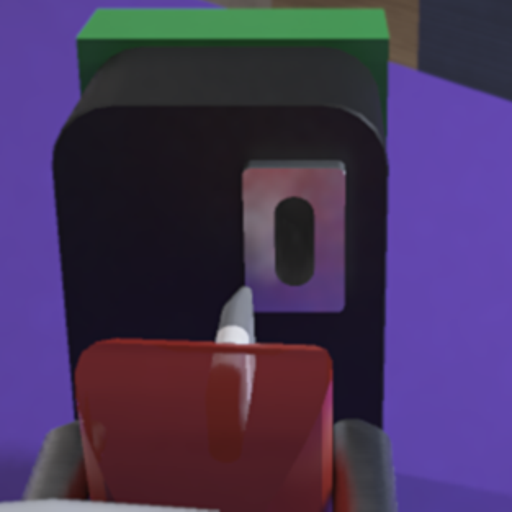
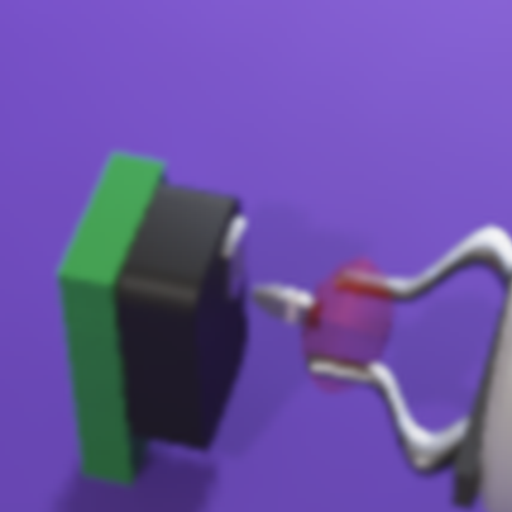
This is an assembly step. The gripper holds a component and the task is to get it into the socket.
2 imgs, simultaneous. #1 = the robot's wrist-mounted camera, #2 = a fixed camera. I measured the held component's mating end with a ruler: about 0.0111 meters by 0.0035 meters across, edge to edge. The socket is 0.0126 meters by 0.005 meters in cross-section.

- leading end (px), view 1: (245, 302)
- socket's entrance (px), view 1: (294, 242)
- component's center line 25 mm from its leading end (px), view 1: (215, 470)
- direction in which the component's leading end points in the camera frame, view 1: [0.05, -0.42, 0.90]
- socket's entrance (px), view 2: (239, 261)
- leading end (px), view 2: (252, 294)
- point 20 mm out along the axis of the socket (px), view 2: (311, 276)
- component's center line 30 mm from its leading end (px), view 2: (359, 330)
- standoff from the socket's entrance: 5 mm
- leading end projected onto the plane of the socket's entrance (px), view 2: (233, 290)
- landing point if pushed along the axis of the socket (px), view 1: (248, 279)
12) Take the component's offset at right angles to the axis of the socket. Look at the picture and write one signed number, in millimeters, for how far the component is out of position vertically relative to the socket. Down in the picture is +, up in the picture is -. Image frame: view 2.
+8 mm
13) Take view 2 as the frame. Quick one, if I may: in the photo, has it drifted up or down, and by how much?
Down, 8 mm
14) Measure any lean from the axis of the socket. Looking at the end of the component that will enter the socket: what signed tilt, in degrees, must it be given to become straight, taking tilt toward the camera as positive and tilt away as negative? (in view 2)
-4°
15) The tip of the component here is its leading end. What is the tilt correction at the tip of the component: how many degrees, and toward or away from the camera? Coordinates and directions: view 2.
4° away from the camera
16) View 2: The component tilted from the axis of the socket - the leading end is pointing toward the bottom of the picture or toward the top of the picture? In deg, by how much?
up, 7 degrees
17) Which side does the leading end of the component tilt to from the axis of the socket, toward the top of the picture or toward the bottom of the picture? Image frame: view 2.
up
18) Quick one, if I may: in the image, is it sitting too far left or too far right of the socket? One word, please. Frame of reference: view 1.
left
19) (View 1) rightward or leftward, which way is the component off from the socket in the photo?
leftward
